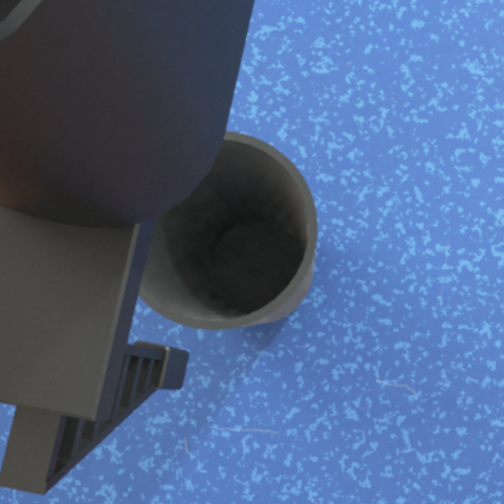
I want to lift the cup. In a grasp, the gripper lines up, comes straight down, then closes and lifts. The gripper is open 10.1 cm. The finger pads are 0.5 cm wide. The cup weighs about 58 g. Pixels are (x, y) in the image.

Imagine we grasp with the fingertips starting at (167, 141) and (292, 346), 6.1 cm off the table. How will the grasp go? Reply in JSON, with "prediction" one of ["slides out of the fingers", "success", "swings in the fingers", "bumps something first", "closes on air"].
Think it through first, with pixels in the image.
Way in: clear.
The fingers overlap it by 1.8 cm from their tips.
Width at the pads: 7.5 cm
Once gripped, the pads press on it about 10° from head-on.
Weight: about 58 g
Center of mass: (242, 253), 0.2 cm horizontally from the middle of where it's gripped
The pads can hold that.
Answer: {"prediction": "success"}
